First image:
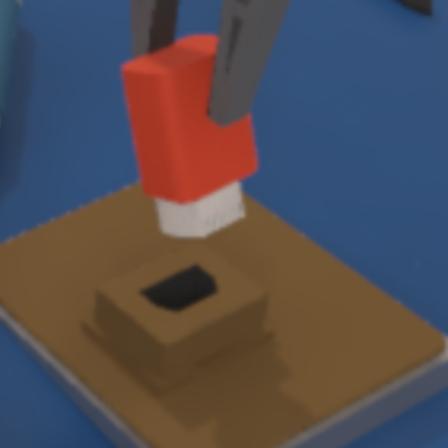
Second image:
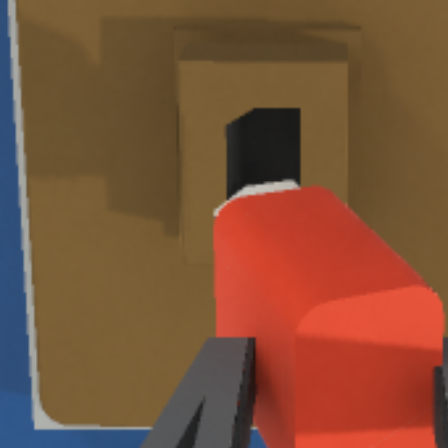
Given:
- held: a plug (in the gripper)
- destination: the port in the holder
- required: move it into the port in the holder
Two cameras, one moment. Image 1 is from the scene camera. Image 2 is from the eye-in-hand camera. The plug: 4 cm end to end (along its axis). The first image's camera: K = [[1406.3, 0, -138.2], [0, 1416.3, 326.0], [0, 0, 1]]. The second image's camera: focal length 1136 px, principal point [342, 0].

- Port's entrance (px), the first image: [182, 289]
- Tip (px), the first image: [207, 222]
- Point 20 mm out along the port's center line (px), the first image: [192, 222]
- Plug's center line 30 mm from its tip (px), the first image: [186, 97]
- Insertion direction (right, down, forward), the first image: [0.04, 0.74, 0.67]
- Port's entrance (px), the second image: [263, 166]
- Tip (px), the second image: [254, 248]
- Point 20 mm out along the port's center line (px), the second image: [253, 221]
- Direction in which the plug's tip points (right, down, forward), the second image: [-0.36, -0.18, 0.91]
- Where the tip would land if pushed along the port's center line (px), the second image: [263, 196]
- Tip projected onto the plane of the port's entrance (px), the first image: [198, 282]
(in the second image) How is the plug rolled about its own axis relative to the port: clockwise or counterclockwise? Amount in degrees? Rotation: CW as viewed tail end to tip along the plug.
0°
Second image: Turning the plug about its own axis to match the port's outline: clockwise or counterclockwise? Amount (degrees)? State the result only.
0°
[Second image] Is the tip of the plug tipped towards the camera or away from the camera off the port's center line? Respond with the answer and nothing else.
Away
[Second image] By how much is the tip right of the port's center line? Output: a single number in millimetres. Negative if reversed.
+0.8
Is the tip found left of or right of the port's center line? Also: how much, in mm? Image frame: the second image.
Right, 0.8 mm
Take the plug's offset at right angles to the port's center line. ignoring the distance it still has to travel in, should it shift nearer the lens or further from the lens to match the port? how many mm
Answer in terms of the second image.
nearer the lens, 4.7 mm
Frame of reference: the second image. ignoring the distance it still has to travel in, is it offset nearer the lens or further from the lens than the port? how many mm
further from the lens, 4.7 mm
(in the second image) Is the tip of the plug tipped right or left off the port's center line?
Left
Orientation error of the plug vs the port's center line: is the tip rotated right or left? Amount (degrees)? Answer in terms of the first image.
Right, 16°
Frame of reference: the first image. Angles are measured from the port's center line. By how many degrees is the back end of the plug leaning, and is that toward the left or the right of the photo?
16°, toward the left.
